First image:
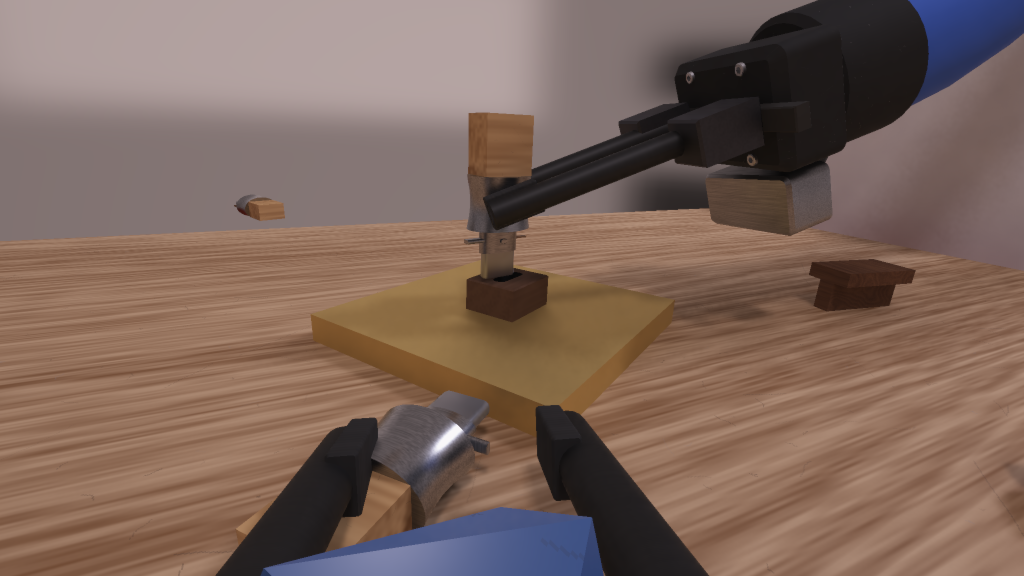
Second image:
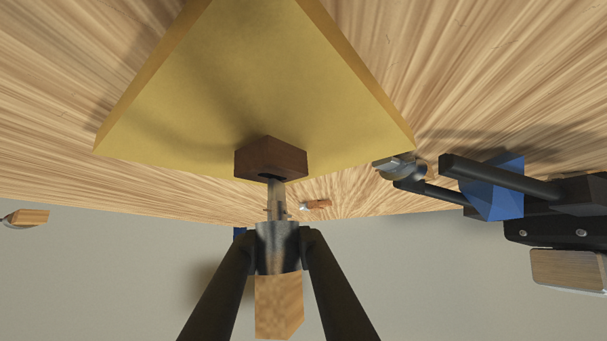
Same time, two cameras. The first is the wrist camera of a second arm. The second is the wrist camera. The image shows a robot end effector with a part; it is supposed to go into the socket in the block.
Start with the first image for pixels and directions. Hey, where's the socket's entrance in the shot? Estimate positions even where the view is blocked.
(508, 276)
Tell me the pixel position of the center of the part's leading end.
(497, 275)
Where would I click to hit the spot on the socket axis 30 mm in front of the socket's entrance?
(510, 208)
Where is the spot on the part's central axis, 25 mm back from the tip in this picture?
(498, 218)
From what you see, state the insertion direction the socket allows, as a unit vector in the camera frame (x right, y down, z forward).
[-0.04, 0.95, 0.32]
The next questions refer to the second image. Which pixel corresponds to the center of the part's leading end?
(276, 182)
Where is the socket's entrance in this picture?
(272, 176)
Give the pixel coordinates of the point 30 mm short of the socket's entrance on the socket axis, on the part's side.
(274, 239)
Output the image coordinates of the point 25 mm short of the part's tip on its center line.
(278, 231)
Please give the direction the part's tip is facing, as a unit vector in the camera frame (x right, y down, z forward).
[-0.07, -0.95, 0.31]
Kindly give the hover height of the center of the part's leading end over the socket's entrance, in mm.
1.3
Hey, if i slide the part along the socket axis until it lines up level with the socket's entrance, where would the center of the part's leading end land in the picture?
(276, 179)
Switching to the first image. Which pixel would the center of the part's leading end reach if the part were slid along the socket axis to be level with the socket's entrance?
(497, 278)
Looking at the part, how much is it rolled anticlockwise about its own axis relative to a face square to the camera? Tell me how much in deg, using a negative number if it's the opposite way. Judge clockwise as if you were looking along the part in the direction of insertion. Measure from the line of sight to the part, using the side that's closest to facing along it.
34
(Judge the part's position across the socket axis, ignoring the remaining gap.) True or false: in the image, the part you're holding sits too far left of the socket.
True
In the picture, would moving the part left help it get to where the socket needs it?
No
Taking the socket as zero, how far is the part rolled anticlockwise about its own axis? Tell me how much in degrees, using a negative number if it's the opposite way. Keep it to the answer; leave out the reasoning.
-21
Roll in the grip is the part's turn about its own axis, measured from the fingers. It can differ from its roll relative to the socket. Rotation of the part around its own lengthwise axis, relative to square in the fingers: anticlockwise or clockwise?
anticlockwise
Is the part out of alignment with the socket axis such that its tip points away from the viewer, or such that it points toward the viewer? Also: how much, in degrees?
0 degrees
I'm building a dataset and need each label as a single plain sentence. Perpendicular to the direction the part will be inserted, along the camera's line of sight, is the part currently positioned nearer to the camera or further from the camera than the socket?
It is positioned nearer to the camera.
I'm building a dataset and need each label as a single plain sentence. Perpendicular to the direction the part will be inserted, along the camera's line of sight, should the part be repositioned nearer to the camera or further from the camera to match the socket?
It should be repositioned further from the camera.
